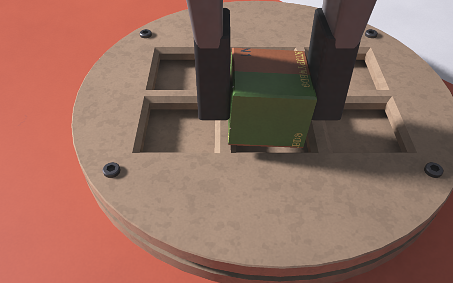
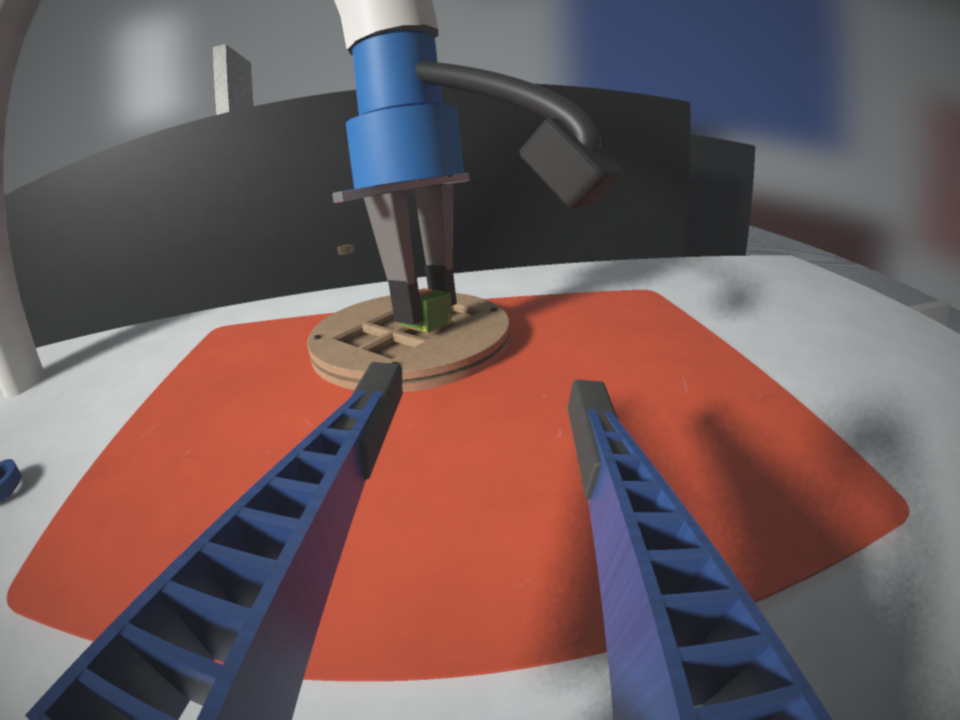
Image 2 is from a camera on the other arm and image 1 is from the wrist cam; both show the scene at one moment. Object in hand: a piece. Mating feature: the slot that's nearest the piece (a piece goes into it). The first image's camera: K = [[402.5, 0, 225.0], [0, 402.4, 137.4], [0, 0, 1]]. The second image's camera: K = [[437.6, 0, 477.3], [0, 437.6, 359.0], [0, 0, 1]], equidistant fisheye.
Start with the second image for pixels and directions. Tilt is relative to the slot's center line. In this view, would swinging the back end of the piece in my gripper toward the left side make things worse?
No
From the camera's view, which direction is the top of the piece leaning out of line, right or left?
Right
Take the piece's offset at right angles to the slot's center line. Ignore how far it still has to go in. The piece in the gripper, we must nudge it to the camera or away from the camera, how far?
Away from the camera, 5.0 mm.
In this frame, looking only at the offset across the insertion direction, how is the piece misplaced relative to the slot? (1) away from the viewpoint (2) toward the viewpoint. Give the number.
2
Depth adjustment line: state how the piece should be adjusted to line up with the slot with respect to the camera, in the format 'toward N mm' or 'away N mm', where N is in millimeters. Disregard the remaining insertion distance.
away 5.0 mm
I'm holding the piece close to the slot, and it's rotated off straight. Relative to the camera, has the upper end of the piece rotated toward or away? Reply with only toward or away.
away
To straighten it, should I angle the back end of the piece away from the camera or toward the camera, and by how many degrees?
Toward the camera, 2.8 degrees
